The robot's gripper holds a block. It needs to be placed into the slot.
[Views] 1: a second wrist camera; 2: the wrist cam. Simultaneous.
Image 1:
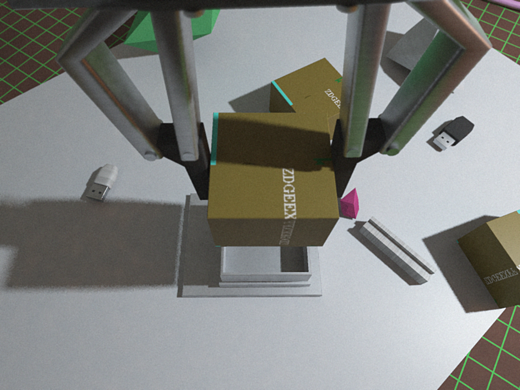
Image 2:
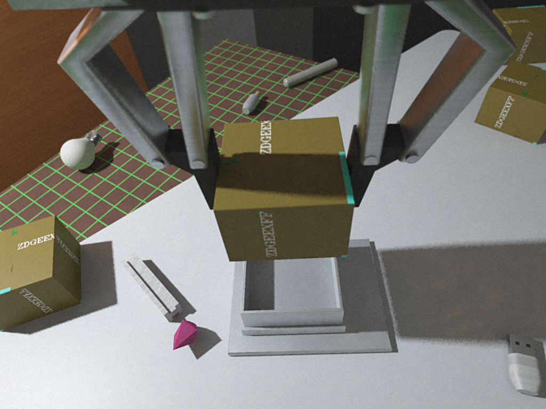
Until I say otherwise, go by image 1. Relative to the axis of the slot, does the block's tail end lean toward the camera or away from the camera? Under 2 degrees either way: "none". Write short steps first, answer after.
Leading end at [268, 198]
30 mm back along its center line: [271, 169]
If it were straight, that would be at [271, 169]
The difference has a component of 0.0 px away from the camera
At about 1.97 px/mm, that's 0.0 / 1.97 = 0.0 mm
Its tail end leans asin(0.0 / 30) = 0° that way
Final answer: none

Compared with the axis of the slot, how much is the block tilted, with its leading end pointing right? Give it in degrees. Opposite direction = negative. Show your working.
Leading end at [268, 198]
30 mm back along its center line: [271, 169]
If it were straight, that would be at [271, 169]
The difference has a component of 0.0 px left
At about 2.28 px/mm, that's 0.0 / 2.28 = 0.0 mm
Its tail end leans asin(0.0 / 30) = 0° that way
Final answer: 0

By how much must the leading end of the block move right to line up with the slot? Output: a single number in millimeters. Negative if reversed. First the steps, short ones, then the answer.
Leading end at [268, 198], slot at [265, 231]
Gap along the axis ≈ 50.3 mm
Pushed straight in, it lands at [264, 231]
Its miss has a component of 0.3 px left
Scale that way ≈ 1.55 px/mm
Offset = 0.3 / 1.55 = 0.2 mm
Final answer: 0.2
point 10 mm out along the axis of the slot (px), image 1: [265, 226]
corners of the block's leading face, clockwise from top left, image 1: [219, 155], [314, 155], [322, 246], [215, 246]
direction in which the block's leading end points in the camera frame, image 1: [-0.02, 0.43, 0.90]
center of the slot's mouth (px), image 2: [290, 267]
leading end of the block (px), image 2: [286, 214]
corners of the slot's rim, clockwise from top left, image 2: [247, 233], [330, 229], [340, 307], [243, 310]
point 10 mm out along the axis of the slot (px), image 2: [289, 258]
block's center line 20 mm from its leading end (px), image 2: [283, 186]
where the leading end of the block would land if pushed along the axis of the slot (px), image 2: [290, 267]
